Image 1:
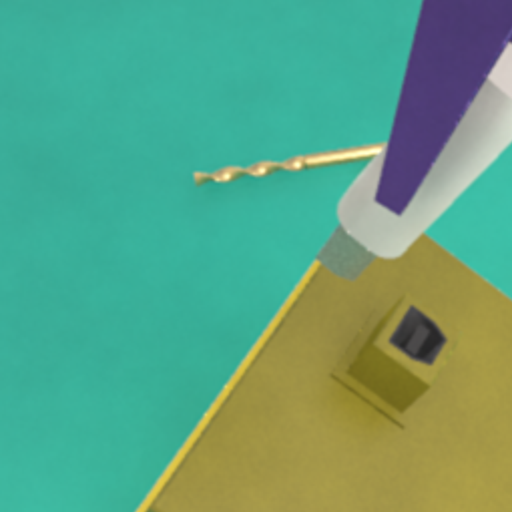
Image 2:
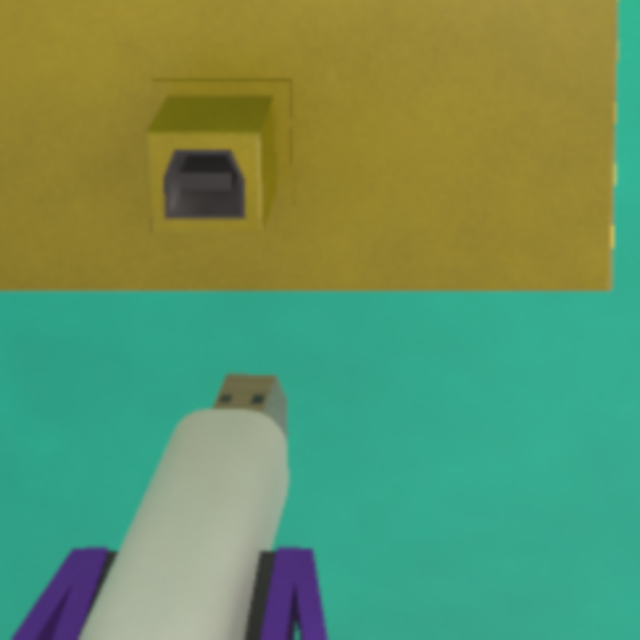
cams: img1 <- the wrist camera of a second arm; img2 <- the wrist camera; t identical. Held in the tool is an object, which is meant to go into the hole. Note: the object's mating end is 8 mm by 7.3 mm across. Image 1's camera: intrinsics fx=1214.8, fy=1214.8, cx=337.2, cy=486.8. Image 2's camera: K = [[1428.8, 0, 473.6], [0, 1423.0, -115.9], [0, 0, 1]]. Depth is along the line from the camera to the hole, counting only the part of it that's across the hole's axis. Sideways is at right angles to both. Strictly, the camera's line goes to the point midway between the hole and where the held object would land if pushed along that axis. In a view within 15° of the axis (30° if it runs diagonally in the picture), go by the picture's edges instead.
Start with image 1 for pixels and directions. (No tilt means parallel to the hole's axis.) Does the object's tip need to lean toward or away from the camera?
It needs to lean away from the camera.

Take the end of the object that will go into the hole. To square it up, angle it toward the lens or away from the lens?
Away from the lens

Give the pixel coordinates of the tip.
(342,257)

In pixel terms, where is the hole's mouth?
(419,337)

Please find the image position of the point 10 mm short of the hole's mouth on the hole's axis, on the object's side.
(444,312)

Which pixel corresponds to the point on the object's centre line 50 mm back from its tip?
(510,71)

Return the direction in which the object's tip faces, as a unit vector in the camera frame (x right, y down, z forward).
[-0.43, 0.32, 0.84]

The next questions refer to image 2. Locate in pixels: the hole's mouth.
(204,184)

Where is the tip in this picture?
(252,403)

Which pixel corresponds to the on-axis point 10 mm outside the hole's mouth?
(187,220)

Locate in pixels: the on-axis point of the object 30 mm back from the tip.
(190,569)

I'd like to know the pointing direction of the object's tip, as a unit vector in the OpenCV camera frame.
[0.04, -0.15, 0.99]

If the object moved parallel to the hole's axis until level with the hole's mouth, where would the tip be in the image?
(270,335)

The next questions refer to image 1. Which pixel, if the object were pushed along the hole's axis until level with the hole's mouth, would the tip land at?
(310,299)

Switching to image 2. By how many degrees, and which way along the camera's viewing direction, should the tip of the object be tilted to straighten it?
2° toward the camera

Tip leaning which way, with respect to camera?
Away from the camera.
